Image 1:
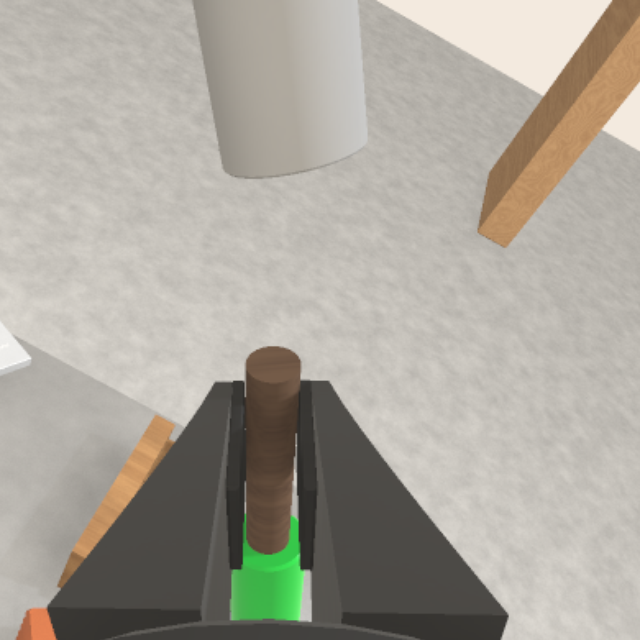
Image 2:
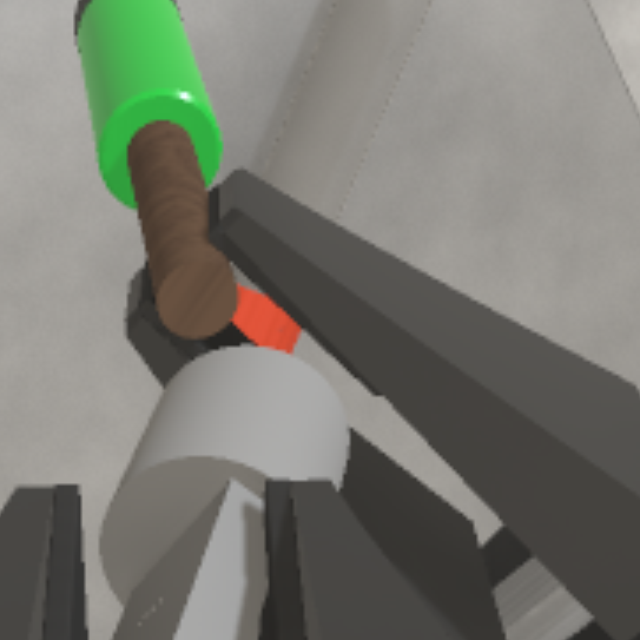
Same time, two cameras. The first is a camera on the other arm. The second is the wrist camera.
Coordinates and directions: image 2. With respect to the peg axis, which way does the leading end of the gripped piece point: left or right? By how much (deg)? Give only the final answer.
right, 15°

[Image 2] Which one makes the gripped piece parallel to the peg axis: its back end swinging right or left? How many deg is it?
right, 15°

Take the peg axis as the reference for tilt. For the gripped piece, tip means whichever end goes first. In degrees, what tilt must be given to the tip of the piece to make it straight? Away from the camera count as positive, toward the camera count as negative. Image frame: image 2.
-6°
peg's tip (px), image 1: (273, 364)
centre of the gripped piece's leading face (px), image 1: (294, 155)
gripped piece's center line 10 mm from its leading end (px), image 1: (281, 56)
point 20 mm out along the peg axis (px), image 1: (277, 240)
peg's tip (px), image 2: (197, 300)
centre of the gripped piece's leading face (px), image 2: (250, 437)
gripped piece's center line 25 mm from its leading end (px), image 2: (194, 592)
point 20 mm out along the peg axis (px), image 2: (221, 393)
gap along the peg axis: 31 mm
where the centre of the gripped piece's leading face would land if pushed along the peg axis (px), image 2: (209, 287)
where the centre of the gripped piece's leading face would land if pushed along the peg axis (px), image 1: (284, 363)

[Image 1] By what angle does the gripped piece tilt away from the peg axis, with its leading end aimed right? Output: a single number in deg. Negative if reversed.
10

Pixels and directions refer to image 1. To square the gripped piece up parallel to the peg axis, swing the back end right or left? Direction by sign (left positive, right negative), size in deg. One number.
-10
